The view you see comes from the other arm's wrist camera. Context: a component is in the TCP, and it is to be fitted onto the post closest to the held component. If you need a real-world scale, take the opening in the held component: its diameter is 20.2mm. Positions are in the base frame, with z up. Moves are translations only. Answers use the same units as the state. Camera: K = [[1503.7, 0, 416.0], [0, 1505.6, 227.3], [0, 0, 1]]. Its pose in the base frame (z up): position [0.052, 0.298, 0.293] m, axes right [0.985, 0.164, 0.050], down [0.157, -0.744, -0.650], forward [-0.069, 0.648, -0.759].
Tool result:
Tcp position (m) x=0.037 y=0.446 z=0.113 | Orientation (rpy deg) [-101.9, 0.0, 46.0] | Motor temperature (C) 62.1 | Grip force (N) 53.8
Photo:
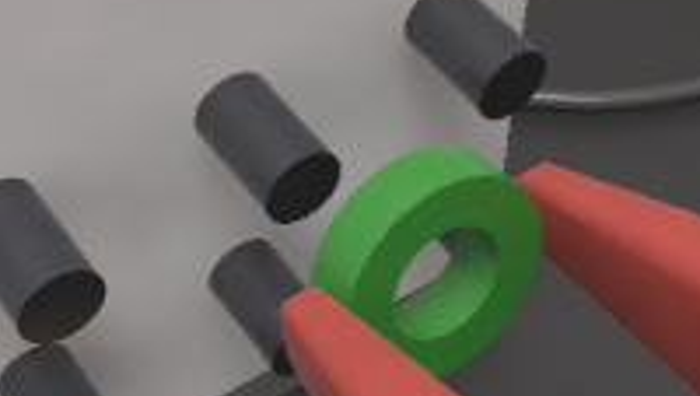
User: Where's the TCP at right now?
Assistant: x=0.037 y=0.446 z=0.113
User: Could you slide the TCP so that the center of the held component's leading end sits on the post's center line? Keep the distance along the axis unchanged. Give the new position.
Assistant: x=0.035 y=0.444 z=0.104
